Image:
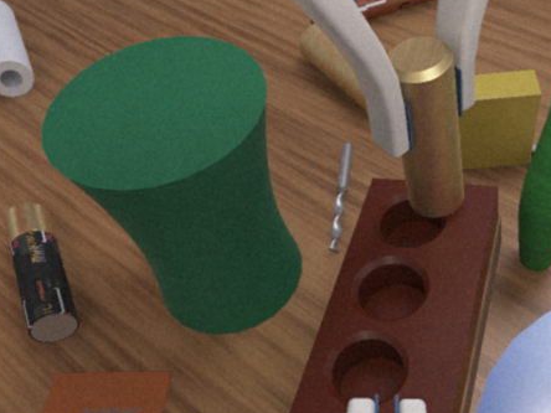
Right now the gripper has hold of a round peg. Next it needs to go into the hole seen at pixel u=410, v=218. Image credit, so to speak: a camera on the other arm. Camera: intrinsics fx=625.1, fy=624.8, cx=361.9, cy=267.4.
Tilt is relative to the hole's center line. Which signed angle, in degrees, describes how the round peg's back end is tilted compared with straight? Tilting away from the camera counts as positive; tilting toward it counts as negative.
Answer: -2°
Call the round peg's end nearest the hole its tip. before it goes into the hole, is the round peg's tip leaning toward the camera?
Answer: no
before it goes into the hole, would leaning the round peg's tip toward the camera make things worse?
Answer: no
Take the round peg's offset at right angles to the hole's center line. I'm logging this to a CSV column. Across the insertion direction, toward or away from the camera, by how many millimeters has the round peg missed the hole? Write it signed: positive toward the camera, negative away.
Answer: -5.9
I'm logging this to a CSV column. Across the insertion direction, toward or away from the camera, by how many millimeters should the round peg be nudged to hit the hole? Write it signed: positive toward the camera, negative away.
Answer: 5.9
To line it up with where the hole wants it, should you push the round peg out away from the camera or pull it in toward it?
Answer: Pull in
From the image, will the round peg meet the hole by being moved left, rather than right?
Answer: Yes
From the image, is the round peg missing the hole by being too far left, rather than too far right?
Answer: No
